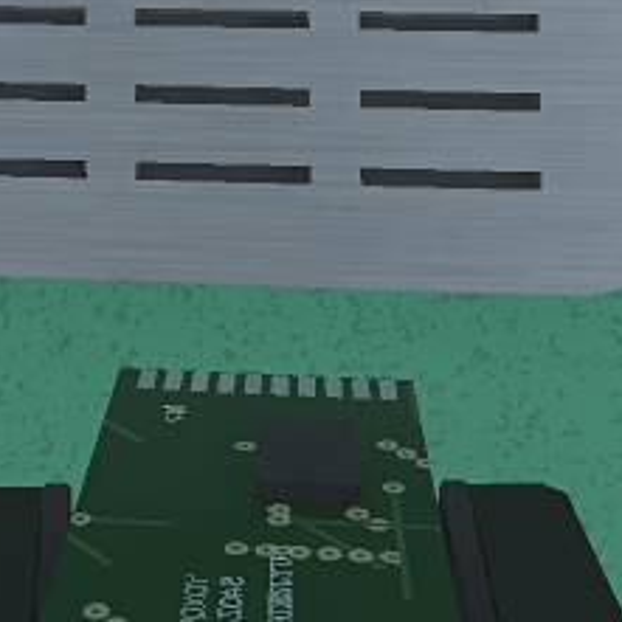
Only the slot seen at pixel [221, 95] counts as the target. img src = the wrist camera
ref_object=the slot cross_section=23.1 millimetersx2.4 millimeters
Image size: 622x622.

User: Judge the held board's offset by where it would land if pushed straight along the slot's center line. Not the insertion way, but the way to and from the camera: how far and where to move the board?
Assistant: 4 mm farther from the camera
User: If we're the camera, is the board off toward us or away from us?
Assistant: toward us
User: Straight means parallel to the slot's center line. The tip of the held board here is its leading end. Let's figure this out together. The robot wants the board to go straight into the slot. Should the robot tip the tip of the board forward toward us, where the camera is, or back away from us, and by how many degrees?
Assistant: Forward toward us, 7 degrees.
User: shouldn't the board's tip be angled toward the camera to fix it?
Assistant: yes
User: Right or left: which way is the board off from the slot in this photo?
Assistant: It's off to the right.
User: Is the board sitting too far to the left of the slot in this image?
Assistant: No
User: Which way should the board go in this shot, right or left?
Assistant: It should go left.
